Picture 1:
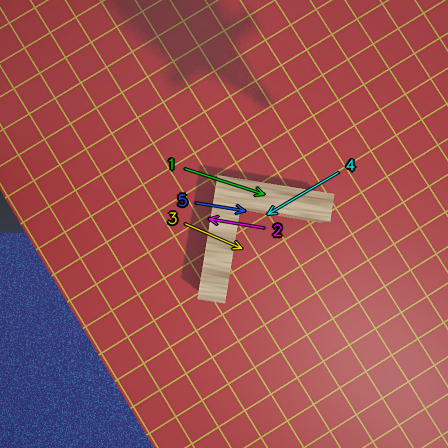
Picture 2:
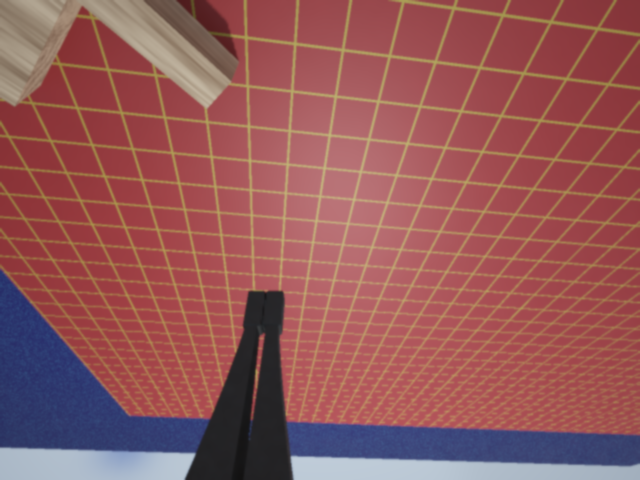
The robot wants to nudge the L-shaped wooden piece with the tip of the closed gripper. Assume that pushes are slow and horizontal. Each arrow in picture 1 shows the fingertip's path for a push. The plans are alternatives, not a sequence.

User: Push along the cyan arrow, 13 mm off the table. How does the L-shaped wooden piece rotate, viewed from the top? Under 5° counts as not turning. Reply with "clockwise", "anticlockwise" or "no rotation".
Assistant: clockwise

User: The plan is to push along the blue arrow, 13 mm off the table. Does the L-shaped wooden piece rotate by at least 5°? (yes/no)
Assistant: yes

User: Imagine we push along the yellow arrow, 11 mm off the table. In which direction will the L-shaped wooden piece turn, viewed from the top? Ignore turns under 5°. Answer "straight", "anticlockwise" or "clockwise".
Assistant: anticlockwise
